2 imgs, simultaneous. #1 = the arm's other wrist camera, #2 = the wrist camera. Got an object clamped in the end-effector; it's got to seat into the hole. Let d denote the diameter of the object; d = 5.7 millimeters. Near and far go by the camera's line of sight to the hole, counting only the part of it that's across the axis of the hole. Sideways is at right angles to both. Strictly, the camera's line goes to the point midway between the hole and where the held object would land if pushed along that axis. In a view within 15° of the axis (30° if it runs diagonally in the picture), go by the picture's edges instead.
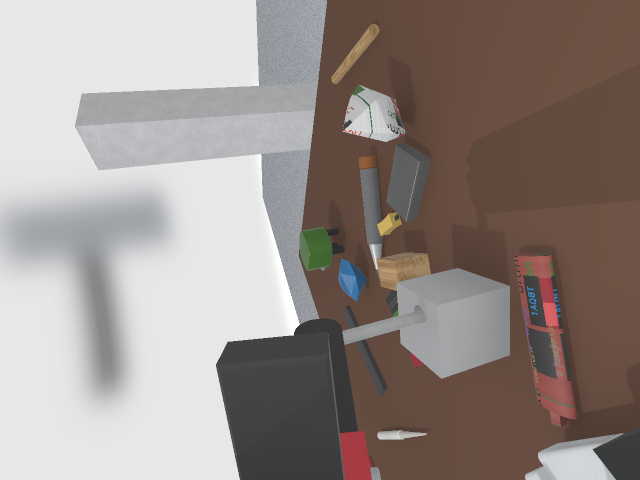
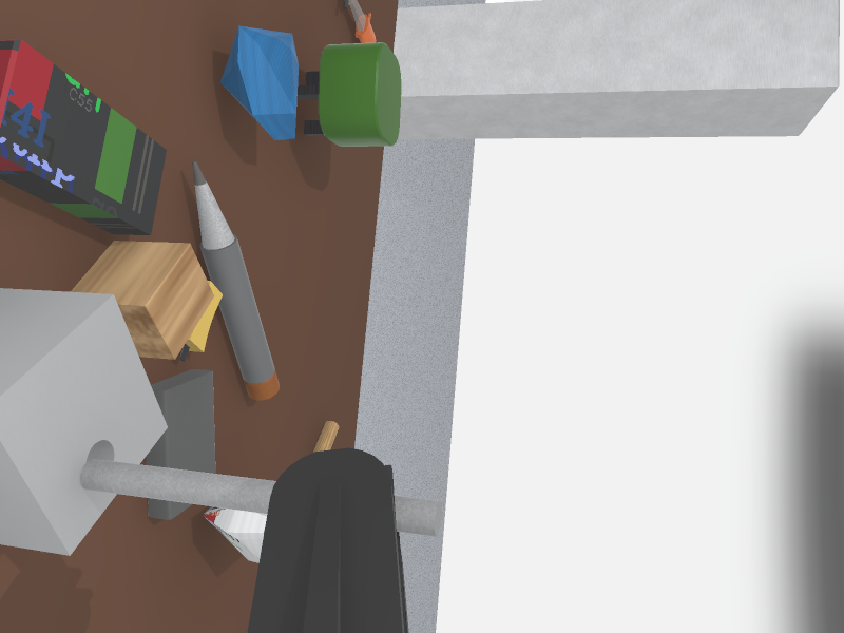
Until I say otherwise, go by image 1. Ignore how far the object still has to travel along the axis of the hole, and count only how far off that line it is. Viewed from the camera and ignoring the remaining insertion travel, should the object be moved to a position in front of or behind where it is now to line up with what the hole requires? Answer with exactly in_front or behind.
behind
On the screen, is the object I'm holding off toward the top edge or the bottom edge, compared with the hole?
bottom
